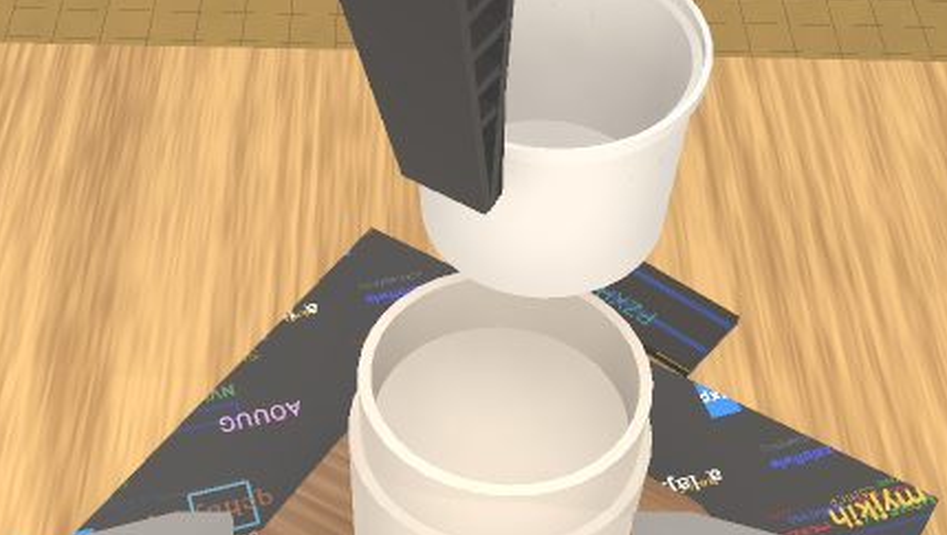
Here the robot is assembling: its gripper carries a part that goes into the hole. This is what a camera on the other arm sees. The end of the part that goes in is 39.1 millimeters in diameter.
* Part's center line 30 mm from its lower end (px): (553, 52)
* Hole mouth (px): (505, 374)
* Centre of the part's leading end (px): (542, 204)
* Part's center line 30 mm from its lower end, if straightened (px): (561, 46)

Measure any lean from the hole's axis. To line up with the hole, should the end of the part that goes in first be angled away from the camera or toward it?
toward
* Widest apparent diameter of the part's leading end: 242 px
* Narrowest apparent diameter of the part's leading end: 176 px

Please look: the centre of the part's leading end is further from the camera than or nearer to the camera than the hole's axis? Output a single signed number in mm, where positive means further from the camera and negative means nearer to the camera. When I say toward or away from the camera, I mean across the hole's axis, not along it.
23.5

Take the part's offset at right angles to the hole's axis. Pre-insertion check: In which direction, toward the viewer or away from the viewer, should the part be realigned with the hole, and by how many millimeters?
Toward the viewer, 23.5 mm
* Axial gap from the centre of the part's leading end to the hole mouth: 15.1 mm

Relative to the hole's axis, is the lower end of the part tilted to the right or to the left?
Right

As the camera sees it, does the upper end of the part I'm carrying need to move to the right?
Yes
